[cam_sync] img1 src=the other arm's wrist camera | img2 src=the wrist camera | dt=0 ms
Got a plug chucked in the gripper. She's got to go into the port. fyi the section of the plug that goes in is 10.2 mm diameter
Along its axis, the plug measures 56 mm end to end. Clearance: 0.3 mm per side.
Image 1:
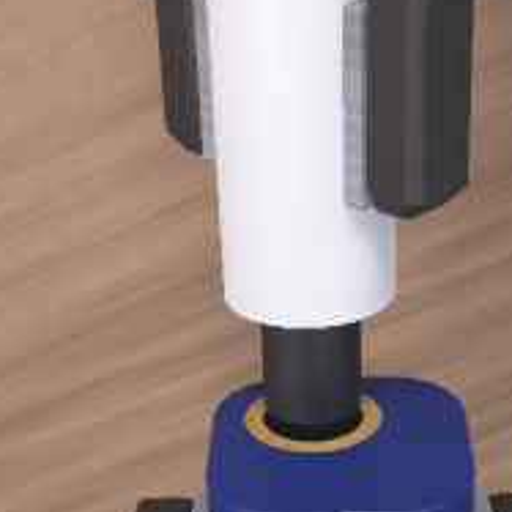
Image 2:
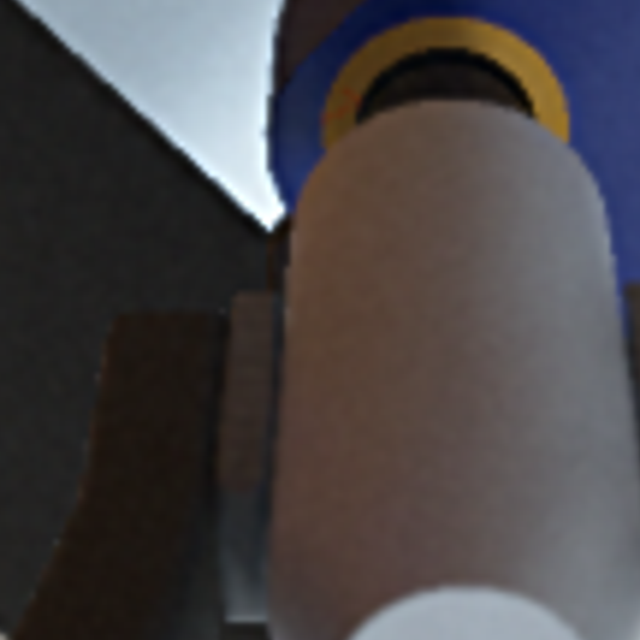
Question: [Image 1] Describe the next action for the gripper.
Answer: It's lined up and straight, so slide it straight in.
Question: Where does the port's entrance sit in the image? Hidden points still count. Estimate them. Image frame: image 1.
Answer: [313, 417]
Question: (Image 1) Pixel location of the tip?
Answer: [312, 412]
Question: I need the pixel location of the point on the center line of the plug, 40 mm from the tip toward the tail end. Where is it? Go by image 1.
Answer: [302, 28]
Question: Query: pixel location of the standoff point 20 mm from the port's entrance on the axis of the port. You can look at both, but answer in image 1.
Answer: [308, 239]
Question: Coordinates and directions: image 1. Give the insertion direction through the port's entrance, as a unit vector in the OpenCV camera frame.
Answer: [0.05, 0.87, 0.50]
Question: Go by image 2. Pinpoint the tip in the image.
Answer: [445, 134]
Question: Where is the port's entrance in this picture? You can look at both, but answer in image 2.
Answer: [445, 130]
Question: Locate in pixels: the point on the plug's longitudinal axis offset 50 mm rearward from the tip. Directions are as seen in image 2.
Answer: [463, 624]
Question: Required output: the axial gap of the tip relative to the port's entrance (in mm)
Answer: 0.5 mm
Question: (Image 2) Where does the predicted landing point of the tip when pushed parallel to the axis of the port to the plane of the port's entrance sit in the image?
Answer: [445, 130]
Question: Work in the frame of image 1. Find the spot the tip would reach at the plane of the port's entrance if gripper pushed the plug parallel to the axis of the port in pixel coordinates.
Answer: [313, 417]
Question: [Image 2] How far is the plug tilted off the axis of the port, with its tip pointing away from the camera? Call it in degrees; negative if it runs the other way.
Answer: 0
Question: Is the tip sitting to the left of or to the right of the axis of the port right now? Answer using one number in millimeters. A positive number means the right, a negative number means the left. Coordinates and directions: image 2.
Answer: 0.0
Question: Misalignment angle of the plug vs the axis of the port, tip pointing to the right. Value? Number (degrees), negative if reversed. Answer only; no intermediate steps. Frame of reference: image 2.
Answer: 0
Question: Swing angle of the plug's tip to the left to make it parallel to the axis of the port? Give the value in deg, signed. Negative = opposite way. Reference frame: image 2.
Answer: 0
